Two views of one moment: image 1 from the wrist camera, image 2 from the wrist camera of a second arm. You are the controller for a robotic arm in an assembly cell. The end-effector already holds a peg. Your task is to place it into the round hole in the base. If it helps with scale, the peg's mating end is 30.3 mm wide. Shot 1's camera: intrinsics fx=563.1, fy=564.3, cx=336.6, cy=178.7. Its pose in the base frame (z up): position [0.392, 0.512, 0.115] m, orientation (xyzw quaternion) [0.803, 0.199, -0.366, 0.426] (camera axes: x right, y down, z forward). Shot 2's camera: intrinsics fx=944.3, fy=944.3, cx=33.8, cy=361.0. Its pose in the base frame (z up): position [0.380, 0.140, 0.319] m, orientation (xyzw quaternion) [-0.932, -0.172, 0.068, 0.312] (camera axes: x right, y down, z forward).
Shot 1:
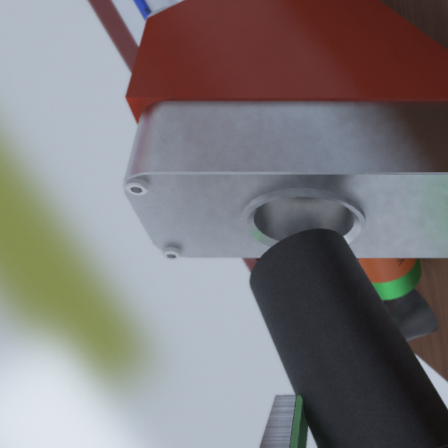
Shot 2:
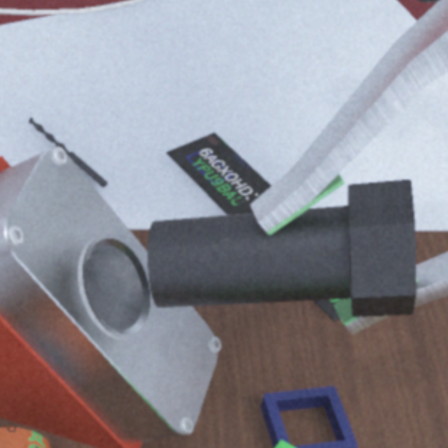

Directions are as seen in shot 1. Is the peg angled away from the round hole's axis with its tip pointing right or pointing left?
left
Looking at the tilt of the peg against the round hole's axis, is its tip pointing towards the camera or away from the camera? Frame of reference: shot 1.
away
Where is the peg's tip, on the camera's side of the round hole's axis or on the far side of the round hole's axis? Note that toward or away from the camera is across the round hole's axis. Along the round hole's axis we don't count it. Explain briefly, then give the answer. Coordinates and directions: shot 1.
Shot 1: tip at (300, 266), round hole at (303, 227)
Shot 2: tip at (156, 264), round hole at (119, 286)
Let g be the gap along the axis, d the offset away from shot 1's camera, and s the offset to the right in shot 1
s ≈ -0.7 mm
In shot 1 it looks 11.3 mm out along the axis: 0.87 g + 0.49 d = 11.3
In shot 2 it looks 14.7 mm out along the axis: 0.79 g - 0.52 d + 0.32 s = 14.7
Solving: g = 15.7 mm, d = -4.8 mm
Final answer: camera's side
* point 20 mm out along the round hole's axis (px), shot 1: (301, 287)
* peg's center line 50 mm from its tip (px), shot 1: (382, 428)
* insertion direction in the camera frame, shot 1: [0.00, -0.83, 0.56]
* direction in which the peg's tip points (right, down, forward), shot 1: [-0.42, -0.64, 0.64]
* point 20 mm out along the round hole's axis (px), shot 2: (163, 272)
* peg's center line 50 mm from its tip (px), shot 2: (305, 254)
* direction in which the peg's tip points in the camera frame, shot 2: [-0.94, 0.03, 0.33]
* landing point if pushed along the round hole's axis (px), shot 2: (122, 275)
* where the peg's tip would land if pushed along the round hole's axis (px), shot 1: (301, 219)
